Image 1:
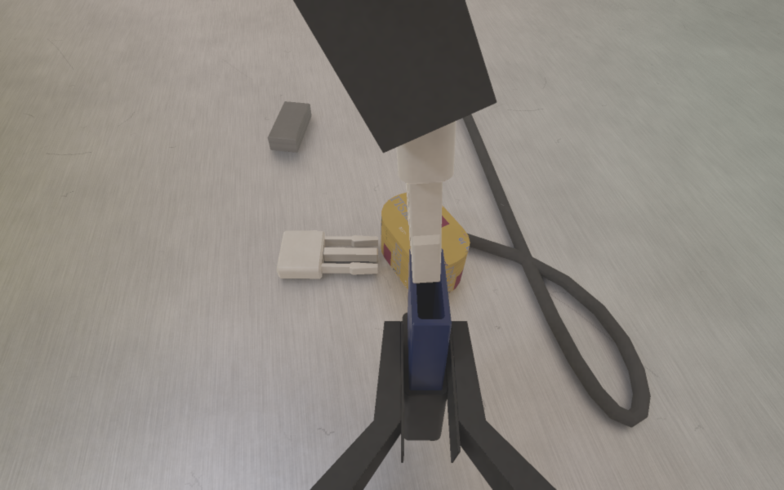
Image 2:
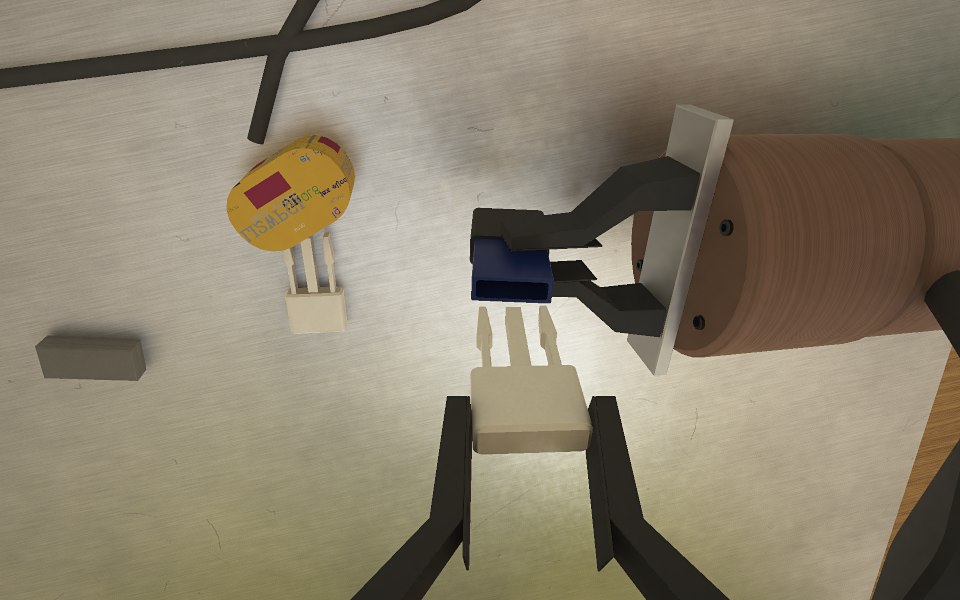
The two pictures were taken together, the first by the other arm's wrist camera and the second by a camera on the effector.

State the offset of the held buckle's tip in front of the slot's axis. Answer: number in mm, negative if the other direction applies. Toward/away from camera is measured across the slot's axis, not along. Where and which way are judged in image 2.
-2
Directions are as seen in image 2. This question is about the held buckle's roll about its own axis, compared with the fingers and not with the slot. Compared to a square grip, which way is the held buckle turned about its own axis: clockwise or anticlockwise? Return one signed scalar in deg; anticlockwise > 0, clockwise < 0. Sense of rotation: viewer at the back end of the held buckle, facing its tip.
-1
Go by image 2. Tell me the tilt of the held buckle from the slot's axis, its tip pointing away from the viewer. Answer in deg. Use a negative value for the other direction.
-4
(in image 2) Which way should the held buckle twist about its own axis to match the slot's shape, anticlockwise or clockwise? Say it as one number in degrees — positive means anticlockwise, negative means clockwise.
-2
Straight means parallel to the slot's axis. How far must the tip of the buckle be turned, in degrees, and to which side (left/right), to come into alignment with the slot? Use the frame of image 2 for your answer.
3 degrees, right
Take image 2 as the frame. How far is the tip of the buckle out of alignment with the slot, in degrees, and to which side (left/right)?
3 degrees, left
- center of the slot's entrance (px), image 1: [428, 282]
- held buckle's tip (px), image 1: [423, 248]
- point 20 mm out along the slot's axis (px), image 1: [433, 214]
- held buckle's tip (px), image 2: [512, 314]
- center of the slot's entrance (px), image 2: [511, 290]
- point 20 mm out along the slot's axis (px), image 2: [514, 326]
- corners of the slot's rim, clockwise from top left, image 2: [476, 279], [549, 283], [547, 300], [475, 297]
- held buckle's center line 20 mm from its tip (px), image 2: [519, 359]
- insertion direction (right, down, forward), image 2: [0.01, -0.51, 0.86]
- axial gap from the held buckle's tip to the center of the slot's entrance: 11 mm
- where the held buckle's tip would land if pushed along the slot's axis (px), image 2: [511, 295]
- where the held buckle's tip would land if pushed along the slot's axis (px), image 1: [421, 282]
